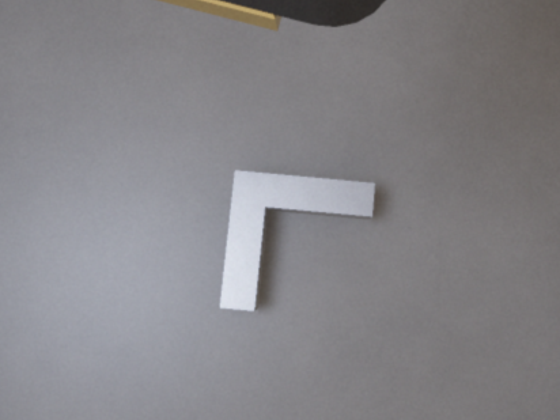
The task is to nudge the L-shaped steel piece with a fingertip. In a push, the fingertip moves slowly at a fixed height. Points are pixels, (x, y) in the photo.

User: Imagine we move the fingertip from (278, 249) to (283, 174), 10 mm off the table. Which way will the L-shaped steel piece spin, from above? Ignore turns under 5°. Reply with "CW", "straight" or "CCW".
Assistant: straight
